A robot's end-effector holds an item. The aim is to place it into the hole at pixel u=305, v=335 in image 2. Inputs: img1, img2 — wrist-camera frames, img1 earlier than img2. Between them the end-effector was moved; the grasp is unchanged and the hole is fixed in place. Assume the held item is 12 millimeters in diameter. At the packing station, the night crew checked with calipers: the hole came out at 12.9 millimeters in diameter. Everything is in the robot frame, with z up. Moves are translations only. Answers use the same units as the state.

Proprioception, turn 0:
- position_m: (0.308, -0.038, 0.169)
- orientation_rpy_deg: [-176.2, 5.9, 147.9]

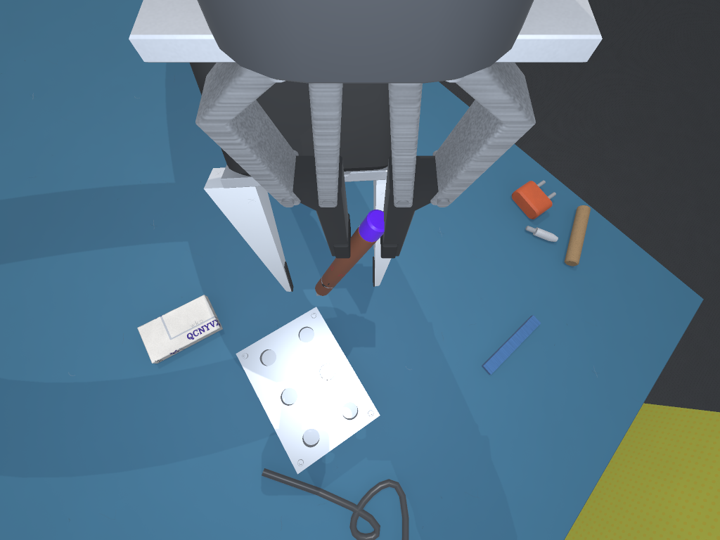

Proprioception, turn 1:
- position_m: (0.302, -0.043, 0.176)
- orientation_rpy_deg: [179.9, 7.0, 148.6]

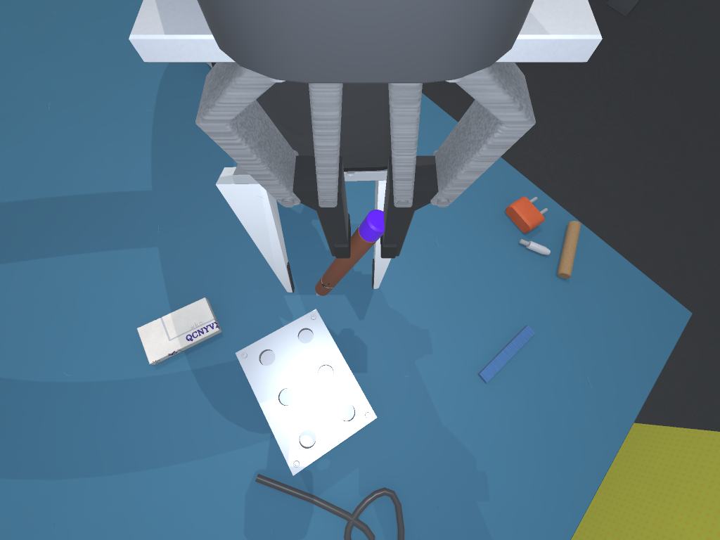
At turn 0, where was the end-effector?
(0.308, -0.038, 0.169)

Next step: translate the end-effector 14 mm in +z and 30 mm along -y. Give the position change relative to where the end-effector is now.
(0.000, -0.030, 0.014)

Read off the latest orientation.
[179.9, 7.0, 148.6]
